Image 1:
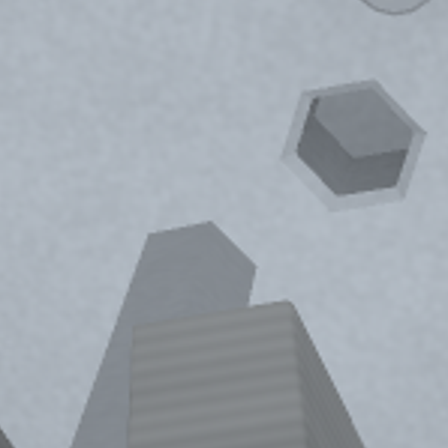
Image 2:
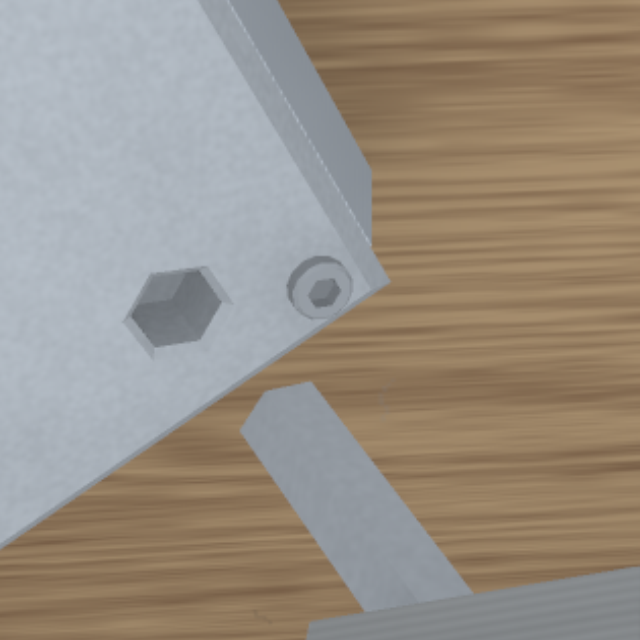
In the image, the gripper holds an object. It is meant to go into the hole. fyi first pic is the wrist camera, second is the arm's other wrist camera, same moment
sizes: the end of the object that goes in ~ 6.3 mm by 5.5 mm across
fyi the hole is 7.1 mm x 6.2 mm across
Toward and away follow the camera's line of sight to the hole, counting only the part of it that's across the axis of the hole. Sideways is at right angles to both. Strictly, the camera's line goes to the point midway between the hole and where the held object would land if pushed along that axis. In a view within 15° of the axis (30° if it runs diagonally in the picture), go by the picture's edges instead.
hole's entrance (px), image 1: (352, 146)
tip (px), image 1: (194, 276)
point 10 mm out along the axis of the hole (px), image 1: (326, 206)
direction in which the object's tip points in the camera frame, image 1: [0.09, -0.29, 0.95]
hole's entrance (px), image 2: (179, 313)
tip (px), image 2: (283, 416)
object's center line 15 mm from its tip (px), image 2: (390, 564)
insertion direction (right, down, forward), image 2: [-0.51, -0.53, 0.68]
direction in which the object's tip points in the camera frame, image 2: [-0.55, -0.59, 0.60]
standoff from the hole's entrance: 2.25 cm
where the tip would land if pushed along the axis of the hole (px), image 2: (170, 261)
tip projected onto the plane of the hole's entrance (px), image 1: (274, 130)
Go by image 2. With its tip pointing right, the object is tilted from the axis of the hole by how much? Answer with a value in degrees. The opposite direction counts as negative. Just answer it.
-0.3
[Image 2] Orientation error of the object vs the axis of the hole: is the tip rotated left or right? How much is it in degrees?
left, 0.3 degrees
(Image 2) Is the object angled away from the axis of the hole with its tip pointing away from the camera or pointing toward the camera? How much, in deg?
toward, 6.3 degrees
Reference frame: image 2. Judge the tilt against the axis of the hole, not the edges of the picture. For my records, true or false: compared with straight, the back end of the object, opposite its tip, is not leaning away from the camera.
False
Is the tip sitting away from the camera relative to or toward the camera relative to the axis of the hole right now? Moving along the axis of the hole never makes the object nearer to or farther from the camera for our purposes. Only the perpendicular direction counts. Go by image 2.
toward
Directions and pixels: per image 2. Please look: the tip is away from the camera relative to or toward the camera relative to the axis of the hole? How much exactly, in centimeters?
toward, 0.43 cm
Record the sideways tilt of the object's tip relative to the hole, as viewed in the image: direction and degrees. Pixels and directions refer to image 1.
Left, 4.8°
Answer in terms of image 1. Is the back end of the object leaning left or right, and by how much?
Right, 4.8°
